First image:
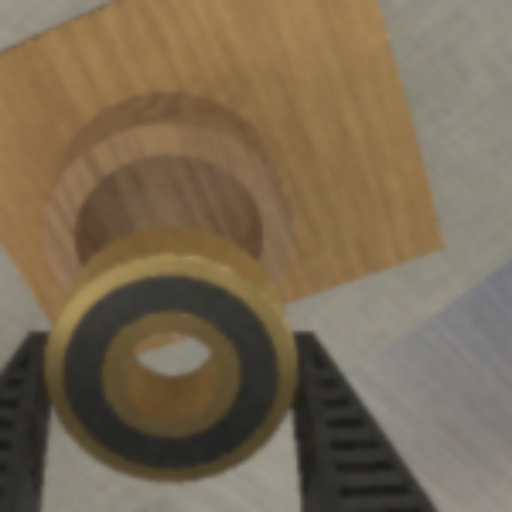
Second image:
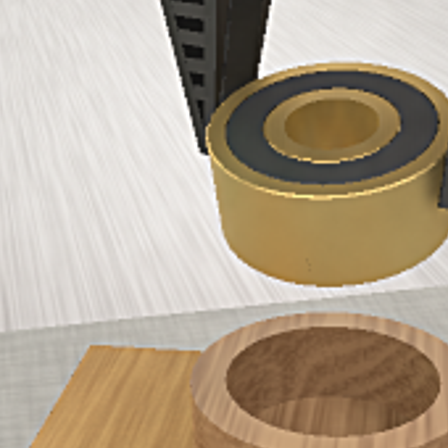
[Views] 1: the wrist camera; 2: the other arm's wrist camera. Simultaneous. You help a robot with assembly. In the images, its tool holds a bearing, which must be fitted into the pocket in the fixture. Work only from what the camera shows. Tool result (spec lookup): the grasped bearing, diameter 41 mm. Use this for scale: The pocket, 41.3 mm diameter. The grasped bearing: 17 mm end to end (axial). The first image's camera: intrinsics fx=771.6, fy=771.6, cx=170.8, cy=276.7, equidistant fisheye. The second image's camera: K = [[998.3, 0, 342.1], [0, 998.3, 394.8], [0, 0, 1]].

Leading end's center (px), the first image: (172, 336)
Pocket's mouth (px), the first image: (168, 241)
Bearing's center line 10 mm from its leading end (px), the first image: (171, 359)
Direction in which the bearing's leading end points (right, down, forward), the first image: [0.02, -0.32, 0.95]
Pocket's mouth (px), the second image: (333, 376)
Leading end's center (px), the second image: (337, 211)
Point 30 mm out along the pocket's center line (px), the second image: (337, 230)
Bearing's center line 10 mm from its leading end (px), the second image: (334, 162)
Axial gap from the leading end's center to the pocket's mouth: 33.6 mm
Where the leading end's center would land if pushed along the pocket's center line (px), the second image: (333, 376)
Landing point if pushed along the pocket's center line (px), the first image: (169, 241)

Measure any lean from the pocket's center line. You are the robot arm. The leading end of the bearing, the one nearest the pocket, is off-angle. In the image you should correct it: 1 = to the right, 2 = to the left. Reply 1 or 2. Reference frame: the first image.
2

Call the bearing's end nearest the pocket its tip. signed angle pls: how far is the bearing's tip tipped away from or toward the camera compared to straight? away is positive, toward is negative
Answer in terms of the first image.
+15.0°

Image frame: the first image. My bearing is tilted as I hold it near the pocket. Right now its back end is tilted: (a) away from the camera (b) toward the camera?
b

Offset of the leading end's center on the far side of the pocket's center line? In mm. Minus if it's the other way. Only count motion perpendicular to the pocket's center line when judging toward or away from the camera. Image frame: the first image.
0.0
